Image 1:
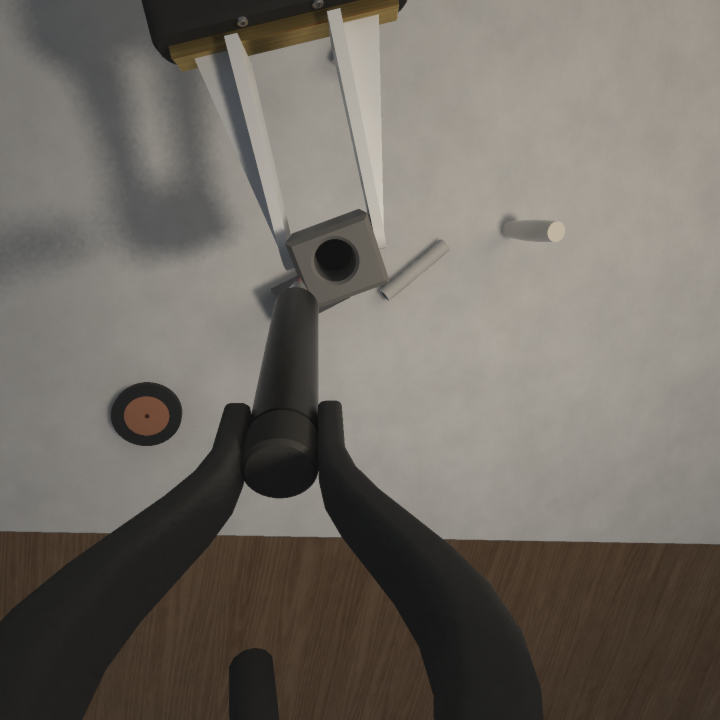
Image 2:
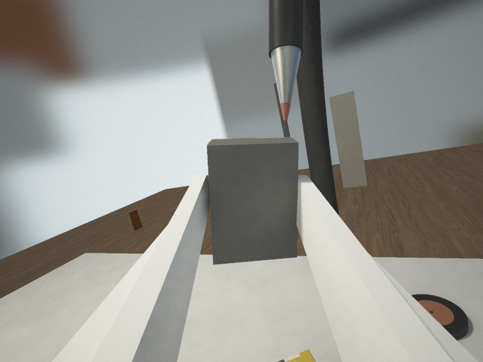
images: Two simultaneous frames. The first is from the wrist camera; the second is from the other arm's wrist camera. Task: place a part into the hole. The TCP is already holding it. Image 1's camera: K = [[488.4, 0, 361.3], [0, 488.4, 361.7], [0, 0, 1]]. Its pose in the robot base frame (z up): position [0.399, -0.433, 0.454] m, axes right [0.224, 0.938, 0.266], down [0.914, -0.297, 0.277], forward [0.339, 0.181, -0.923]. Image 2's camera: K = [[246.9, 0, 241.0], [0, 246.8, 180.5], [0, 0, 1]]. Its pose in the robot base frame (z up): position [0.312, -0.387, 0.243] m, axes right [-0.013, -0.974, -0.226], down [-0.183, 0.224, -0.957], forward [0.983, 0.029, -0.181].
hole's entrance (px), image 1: (335, 261)
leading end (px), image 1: (299, 280)
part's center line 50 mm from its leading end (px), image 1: (294, 328)
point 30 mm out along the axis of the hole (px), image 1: (337, 271)
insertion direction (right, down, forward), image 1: [-0.08, -0.33, 0.94]
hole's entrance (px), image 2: (250, 138)
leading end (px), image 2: (285, 120)
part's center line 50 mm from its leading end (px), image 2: (286, 12)
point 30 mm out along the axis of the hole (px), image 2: (249, 69)
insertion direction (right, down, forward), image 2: [0.03, 0.98, 0.18]
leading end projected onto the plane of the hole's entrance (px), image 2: (285, 137)
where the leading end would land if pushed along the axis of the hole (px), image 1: (299, 277)
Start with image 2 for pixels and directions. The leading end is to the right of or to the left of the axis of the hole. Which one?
right
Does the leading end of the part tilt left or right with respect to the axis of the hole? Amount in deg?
left, 0.7°
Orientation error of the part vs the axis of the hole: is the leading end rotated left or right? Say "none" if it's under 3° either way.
none
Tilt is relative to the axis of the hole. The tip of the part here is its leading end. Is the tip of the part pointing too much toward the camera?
Yes
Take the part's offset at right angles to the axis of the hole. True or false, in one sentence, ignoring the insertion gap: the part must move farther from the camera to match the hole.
False, it must not move farther from the camera.
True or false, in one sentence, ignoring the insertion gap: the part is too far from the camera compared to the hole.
True, it is too far from the camera.
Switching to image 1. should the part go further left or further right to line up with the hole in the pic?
further right
